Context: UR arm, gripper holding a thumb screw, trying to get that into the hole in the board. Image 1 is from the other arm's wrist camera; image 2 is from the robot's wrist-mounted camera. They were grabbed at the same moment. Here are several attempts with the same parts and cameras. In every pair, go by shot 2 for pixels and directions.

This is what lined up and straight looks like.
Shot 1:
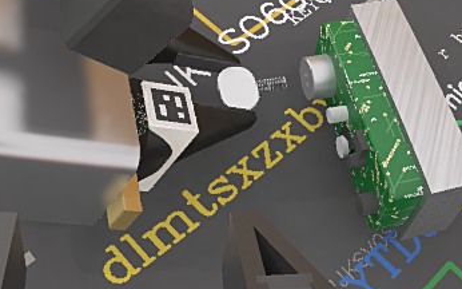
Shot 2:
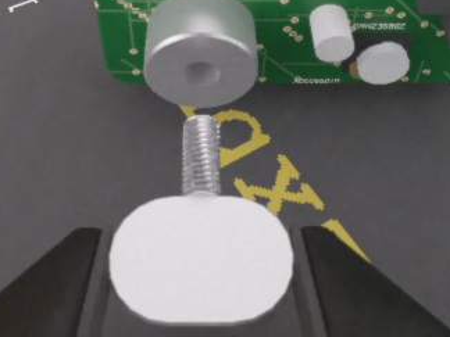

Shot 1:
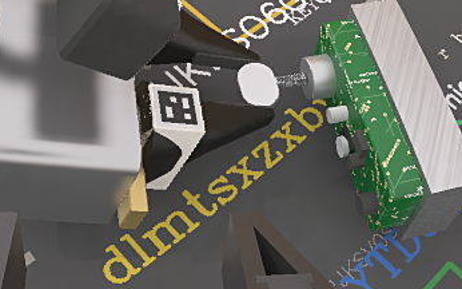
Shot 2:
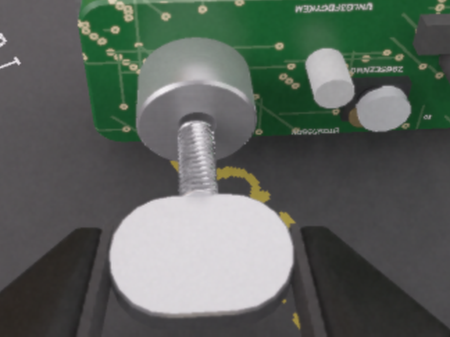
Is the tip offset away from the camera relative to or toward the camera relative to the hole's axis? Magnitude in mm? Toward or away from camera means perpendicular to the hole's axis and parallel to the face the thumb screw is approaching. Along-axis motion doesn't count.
0.1 mm away

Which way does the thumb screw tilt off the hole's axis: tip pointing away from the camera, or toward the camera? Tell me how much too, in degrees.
0 degrees

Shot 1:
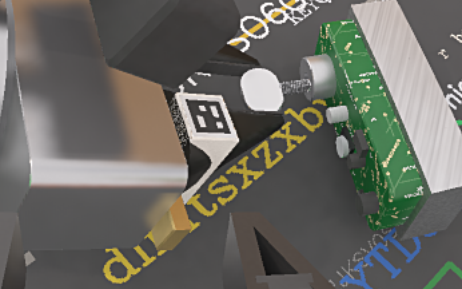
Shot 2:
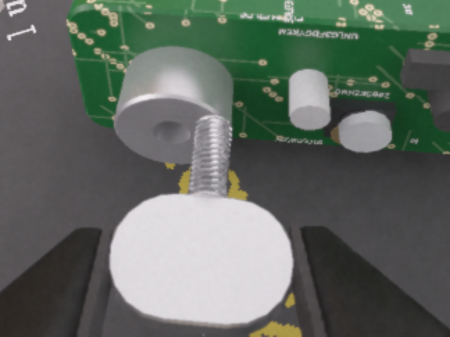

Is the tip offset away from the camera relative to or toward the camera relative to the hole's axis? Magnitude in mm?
5.5 mm toward

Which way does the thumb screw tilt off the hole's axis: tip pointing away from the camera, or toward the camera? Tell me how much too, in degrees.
0 degrees

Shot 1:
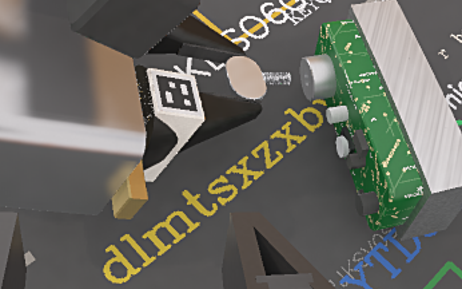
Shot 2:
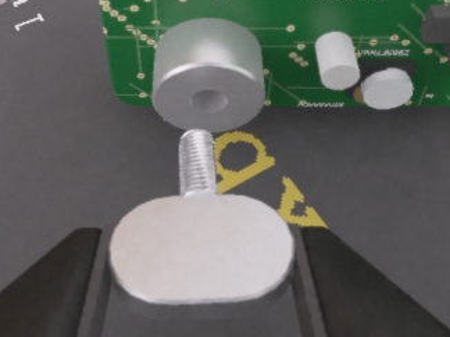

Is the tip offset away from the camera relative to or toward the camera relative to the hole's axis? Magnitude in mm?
0.2 mm away

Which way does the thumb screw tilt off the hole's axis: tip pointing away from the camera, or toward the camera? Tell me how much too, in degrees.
15 degrees away
